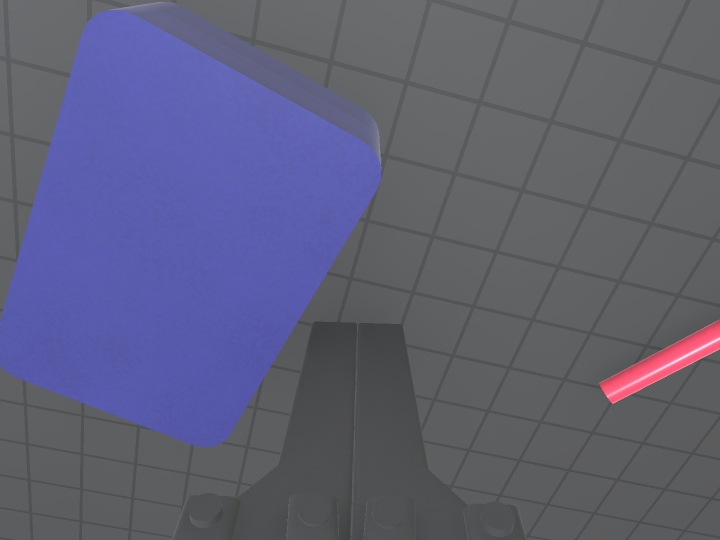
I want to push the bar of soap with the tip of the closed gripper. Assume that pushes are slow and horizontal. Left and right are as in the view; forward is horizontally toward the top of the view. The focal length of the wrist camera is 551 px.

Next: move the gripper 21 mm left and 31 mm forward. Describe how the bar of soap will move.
It slides, and turns counterclockwise by about 25° (seen from above).
